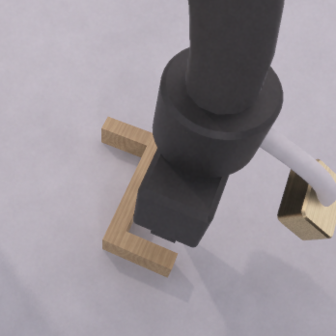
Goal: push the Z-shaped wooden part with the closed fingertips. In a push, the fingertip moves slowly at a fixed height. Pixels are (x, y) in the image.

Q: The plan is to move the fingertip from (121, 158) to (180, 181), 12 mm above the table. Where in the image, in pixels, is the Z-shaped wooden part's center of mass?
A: (136, 192)

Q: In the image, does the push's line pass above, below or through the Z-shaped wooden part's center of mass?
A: Above it

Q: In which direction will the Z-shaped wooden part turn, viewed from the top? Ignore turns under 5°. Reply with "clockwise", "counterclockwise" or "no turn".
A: clockwise
